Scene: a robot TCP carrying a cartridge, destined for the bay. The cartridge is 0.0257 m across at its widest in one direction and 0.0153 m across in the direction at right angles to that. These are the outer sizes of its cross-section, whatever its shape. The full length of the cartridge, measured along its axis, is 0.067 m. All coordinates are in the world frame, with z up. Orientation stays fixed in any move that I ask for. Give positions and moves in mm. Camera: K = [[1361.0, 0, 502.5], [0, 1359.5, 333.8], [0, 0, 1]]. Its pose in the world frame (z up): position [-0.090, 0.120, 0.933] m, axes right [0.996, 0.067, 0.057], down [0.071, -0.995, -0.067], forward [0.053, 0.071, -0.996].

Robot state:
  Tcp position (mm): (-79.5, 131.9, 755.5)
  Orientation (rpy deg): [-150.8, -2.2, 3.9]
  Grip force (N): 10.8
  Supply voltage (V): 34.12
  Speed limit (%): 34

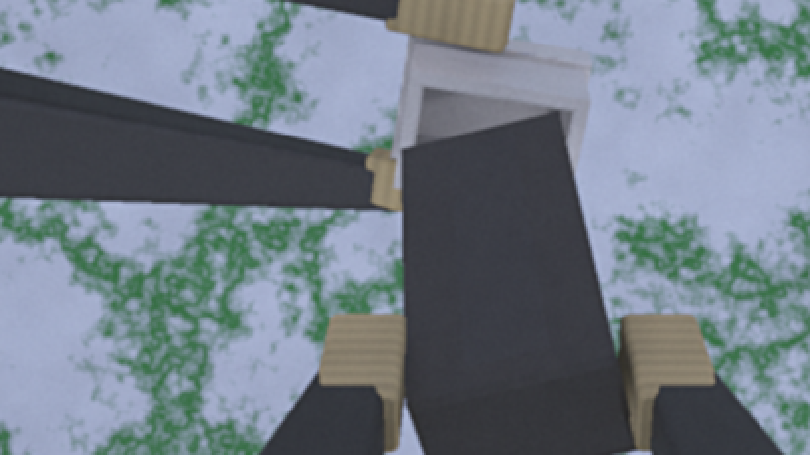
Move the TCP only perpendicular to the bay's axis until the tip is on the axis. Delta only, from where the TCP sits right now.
(0.7, -4.0, -2.2)
